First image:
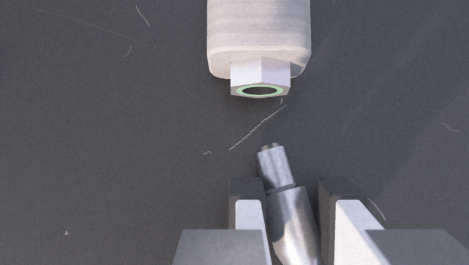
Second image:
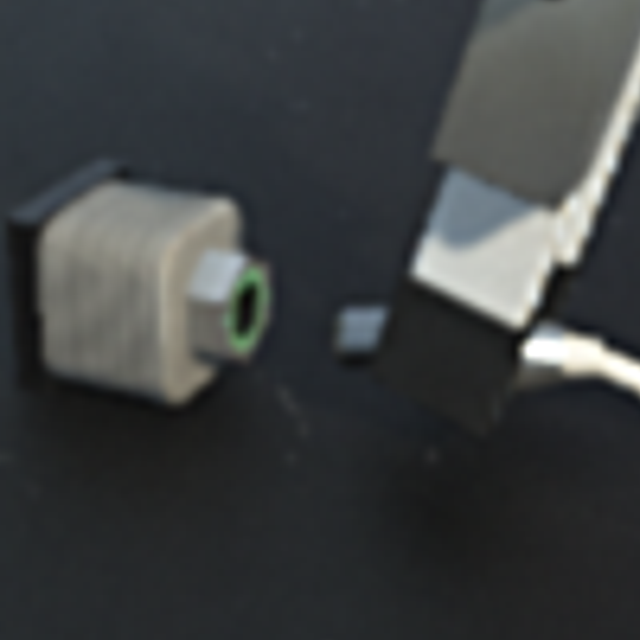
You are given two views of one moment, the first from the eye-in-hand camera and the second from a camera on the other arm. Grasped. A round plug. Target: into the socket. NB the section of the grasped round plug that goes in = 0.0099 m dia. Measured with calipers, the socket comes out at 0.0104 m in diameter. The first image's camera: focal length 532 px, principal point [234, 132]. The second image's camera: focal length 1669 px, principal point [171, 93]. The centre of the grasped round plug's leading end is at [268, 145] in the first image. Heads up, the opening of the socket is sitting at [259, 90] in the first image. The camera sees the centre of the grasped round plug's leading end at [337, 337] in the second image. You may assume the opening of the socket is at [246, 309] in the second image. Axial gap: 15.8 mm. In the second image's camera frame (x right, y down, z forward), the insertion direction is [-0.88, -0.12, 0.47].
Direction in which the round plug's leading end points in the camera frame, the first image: [-0.27, -0.95, 0.15]
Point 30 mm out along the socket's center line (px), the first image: [260, 194]
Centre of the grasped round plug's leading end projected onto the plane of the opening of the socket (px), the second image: [253, 319]
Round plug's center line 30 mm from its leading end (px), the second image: [519, 352]

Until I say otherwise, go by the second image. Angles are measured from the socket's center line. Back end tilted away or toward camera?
away

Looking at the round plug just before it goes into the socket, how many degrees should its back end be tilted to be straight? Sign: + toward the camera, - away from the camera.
+14.1°
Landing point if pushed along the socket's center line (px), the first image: [267, 93]
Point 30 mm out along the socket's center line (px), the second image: [412, 343]

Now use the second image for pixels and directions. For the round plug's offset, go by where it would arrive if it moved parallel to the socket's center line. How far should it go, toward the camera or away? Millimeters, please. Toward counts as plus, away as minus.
+3.8 mm

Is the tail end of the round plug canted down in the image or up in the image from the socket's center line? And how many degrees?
Up, 7.0°

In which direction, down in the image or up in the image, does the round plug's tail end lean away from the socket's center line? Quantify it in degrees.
Up, 7.0°
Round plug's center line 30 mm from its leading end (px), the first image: [298, 246]

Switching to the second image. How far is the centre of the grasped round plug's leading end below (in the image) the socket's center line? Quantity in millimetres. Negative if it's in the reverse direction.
1.6

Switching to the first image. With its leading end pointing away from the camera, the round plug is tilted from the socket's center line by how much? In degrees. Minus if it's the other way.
-1.4
